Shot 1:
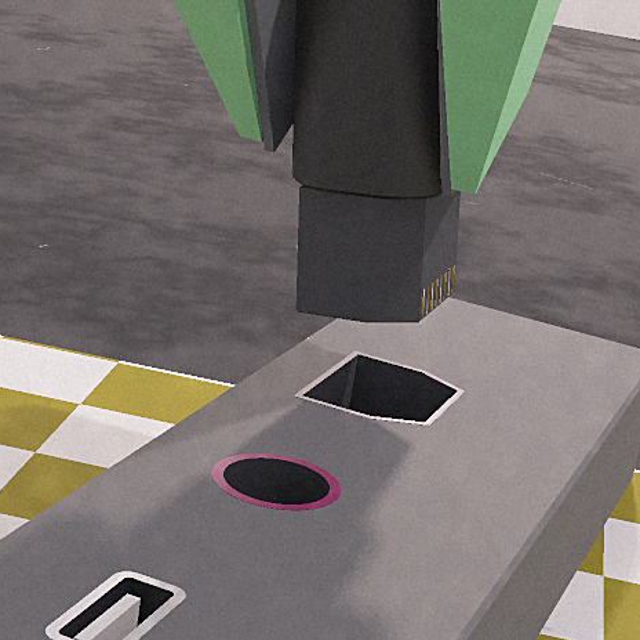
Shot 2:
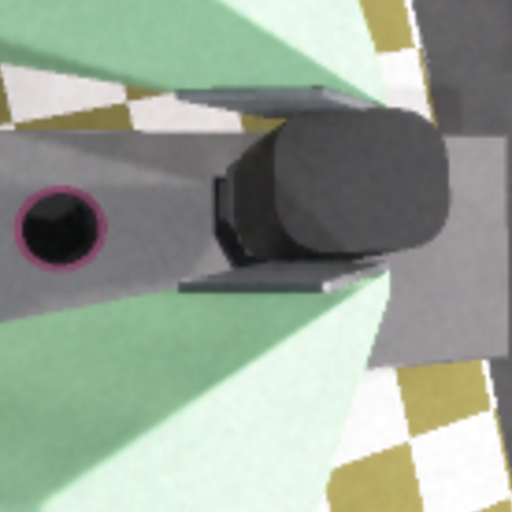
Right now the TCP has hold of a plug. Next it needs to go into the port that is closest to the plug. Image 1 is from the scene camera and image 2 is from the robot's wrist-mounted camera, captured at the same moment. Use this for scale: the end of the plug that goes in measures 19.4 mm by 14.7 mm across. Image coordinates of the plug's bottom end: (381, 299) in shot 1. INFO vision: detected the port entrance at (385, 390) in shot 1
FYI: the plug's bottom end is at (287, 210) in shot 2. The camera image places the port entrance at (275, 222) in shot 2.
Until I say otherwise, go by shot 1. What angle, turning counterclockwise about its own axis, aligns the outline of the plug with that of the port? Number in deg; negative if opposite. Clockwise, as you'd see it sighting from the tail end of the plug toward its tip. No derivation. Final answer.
0.3
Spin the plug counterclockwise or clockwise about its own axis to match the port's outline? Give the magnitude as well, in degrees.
0.3° counterclockwise
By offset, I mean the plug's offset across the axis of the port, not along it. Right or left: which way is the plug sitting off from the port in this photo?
left
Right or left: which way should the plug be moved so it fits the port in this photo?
right
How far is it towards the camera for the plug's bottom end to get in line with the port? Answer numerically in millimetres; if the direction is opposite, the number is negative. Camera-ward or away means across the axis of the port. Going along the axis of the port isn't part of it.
-0.7
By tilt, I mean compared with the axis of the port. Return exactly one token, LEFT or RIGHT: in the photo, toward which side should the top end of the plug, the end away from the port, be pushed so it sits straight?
RIGHT
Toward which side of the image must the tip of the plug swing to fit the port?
Left
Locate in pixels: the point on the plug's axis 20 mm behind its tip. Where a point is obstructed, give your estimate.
(388, 140)
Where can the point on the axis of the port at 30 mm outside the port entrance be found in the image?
(428, 160)
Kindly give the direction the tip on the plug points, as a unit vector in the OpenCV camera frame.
[-0.04, 0.94, 0.33]
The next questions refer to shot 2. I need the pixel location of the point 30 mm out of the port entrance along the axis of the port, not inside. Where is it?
(331, 227)
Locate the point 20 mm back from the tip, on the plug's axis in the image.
(320, 196)
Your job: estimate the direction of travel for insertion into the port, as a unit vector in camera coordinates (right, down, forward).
[-0.47, 0.01, 0.88]
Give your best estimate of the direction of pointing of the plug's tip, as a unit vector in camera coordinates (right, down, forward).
[-0.43, 0.13, 0.89]
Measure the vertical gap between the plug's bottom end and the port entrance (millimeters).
11.9
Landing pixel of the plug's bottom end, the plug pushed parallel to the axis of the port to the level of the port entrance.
(267, 209)
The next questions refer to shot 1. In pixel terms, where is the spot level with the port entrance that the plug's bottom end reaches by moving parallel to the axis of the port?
(365, 388)
